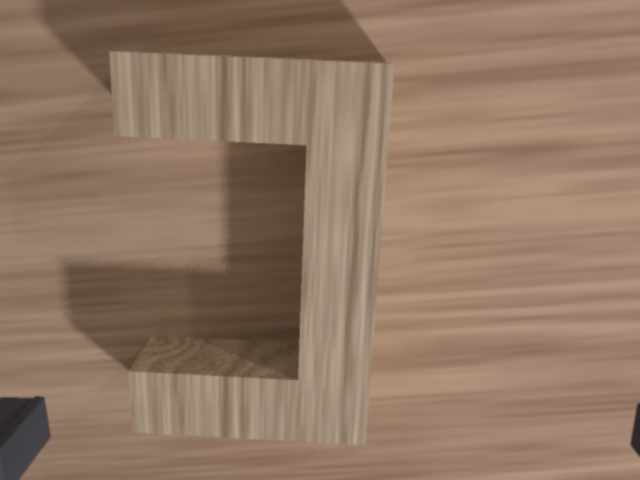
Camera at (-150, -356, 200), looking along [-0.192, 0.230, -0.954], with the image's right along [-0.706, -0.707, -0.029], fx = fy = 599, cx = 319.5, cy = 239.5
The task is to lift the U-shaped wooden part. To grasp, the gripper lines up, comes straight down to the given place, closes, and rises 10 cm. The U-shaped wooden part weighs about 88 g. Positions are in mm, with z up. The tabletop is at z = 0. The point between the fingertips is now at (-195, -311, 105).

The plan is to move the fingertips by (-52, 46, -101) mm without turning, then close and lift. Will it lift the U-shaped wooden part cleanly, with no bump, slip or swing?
No
